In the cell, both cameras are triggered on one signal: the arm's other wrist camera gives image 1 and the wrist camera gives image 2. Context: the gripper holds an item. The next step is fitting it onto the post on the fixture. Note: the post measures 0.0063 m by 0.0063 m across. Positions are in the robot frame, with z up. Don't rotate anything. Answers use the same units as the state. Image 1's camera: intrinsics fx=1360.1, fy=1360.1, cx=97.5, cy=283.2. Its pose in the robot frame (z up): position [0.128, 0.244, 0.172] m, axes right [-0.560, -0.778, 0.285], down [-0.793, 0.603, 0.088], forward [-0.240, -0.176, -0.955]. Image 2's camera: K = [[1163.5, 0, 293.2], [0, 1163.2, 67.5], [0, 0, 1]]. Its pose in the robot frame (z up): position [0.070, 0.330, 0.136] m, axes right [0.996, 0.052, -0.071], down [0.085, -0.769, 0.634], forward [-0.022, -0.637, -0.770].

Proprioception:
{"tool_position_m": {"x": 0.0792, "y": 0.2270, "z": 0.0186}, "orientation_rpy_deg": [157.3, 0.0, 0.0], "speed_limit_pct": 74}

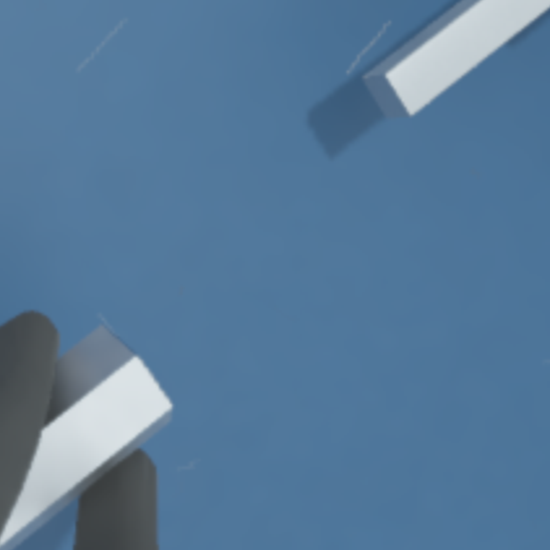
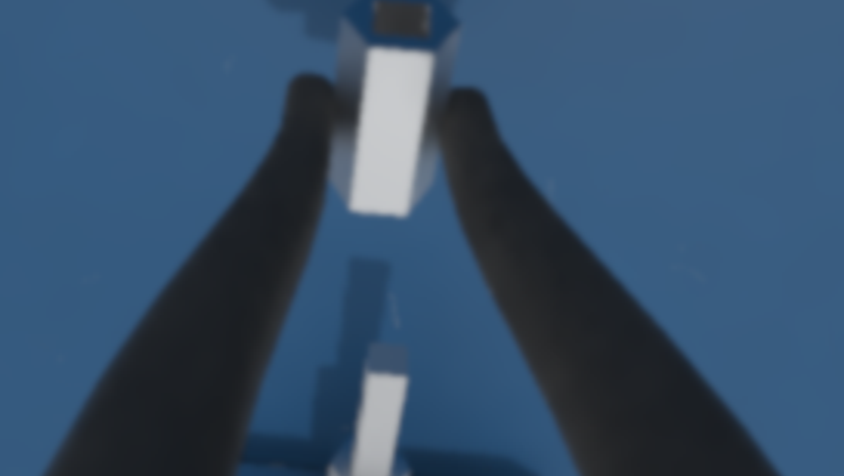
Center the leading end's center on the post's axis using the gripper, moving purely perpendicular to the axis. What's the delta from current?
{"x": 0.0061, "y": 0.0000, "z": -0.0059}
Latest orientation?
[157.3, 0.0, 0.0]
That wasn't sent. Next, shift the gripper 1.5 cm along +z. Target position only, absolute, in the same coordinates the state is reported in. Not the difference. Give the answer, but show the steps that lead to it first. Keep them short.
Now at {"x": 0.0792, "y": 0.2270, "z": 0.0186}
Move by {"x": 0.0000, "y": 0.0000, "z": 0.0150}
x: 0.0792 + 0.0000 = 0.0792
y: 0.2270 + 0.0000 = 0.2270
z: 0.0186 + 0.0150 = 0.0336
Answer: {"x": 0.0792, "y": 0.2270, "z": 0.0336}
